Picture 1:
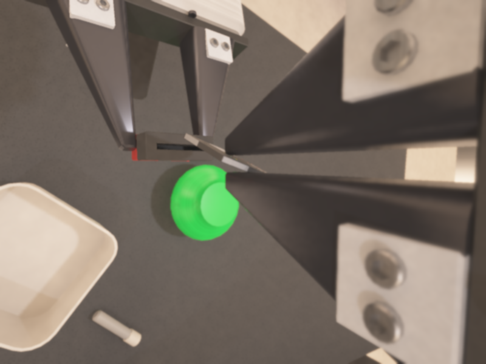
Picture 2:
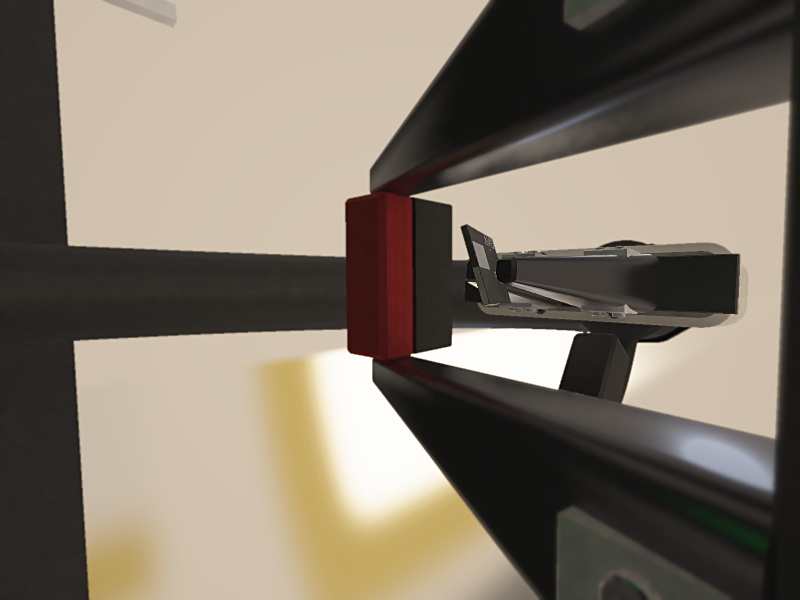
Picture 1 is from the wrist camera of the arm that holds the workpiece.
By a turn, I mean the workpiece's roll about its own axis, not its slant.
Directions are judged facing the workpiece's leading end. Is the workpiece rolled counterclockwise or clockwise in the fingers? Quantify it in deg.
counterclockwise, 18 degrees
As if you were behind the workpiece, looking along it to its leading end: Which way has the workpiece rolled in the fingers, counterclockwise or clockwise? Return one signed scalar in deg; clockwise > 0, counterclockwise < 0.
18
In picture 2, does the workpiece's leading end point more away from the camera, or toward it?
toward
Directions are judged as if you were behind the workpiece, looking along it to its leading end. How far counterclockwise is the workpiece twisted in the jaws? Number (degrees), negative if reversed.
-18
